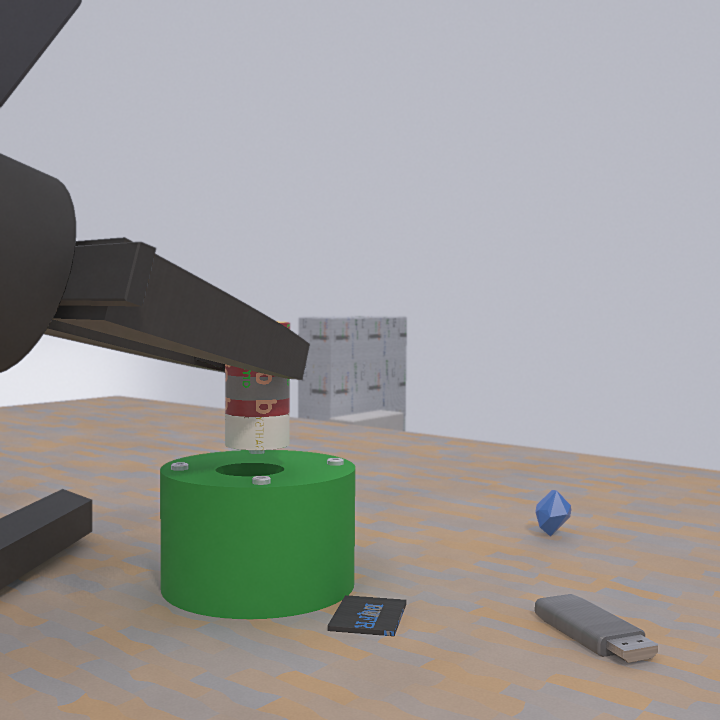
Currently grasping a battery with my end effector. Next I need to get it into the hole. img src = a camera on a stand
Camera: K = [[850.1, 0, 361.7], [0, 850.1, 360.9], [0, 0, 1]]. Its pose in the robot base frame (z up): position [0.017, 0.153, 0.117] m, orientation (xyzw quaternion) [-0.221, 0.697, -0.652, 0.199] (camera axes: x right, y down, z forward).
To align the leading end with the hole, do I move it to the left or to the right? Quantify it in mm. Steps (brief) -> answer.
Leading end at (257, 445), hole at (250, 469)
Gap along the axis ≈ 9.2 mm
Pushed straight in, it lands at (257, 467)
Its miss has a component of 7.1 px to the right
Scale that way ≈ 2.5 px/mm
Offset = 7.1 / 2.5 = 2.8 mm
Answer: 2.8 mm left

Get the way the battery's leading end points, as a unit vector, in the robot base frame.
[0.01, 0.00, -1.00]

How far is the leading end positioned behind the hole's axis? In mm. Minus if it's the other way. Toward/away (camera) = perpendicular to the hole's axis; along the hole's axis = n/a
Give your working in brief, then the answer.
Leading end at (257, 445), hole at (250, 469)
Gap along the axis ≈ 9.2 mm
Pushed straight in, it lands at (257, 467)
Its miss has a component of 1.4 px away from the viewer
Scale that way ≈ 0.48 px/mm
Offset = 1.4 / 0.48 = 2.9 mm
Answer: 2.9

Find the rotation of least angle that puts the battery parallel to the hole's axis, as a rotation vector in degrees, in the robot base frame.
[0, 0, 0]

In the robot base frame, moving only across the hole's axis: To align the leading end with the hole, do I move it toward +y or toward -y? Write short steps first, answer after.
Move to the right ≈ -2.8 mm, along [-0.75, -0.67, 0.00]
Move away from the viewer ≈ -2.9 mm, along [0.67, -0.75, 0.00]
y: -2.8 × -0.67 + -2.9 × -0.75 = 4.1 mm
Answer: +y

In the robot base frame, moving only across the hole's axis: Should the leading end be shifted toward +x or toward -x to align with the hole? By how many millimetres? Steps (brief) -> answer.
Move to the right ≈ -2.8 mm, along [-0.75, -0.67, 0.00]
Move away from the viewer ≈ -2.9 mm, along [0.67, -0.75, 0.00]
x: -2.8 × -0.75 + -2.9 × 0.67 = 0.2 mm
Answer: 0.2 mm +x

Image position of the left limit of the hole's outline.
(215, 469)

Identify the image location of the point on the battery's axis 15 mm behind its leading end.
(257, 408)

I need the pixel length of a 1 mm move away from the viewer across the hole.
0.5

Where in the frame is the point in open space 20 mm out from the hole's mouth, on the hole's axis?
(250, 419)

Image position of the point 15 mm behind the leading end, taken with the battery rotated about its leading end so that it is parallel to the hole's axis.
(257, 408)
